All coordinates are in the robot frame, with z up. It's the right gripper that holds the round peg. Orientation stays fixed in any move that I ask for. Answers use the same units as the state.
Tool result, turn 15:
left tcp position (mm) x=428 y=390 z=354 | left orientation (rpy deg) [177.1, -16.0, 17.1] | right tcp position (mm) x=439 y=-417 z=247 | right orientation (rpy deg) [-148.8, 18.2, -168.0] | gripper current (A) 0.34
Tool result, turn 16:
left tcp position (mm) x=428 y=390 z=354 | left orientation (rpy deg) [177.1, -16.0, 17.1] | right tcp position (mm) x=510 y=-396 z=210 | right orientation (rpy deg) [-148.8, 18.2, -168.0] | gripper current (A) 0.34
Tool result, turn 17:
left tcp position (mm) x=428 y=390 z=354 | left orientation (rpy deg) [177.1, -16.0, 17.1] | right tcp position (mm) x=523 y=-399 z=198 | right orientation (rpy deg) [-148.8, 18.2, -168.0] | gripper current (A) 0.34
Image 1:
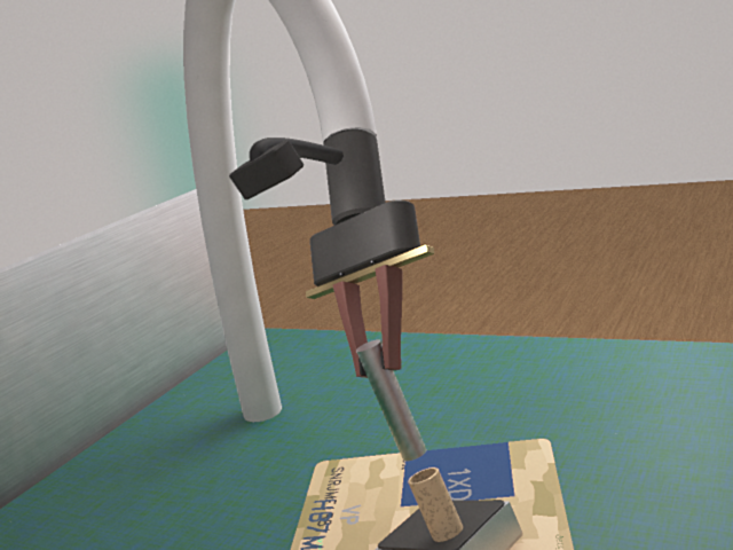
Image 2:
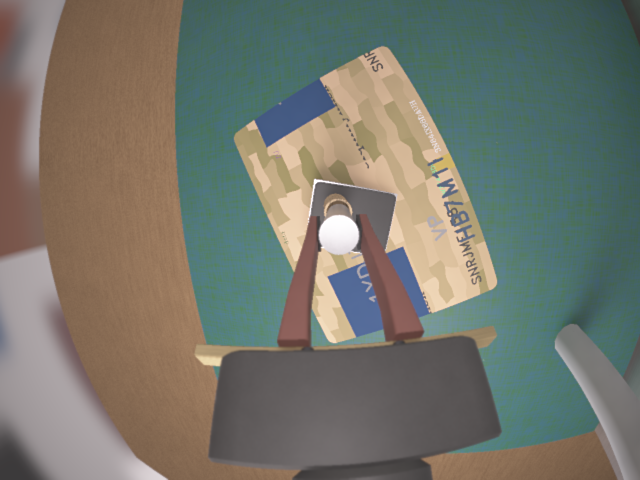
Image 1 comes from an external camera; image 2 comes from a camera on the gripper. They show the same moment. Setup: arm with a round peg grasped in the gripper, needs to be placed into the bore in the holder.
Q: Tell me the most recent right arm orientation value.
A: [-148.8, 18.2, -168.0]
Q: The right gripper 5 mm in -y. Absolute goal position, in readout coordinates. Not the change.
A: x=523 y=-404 z=198
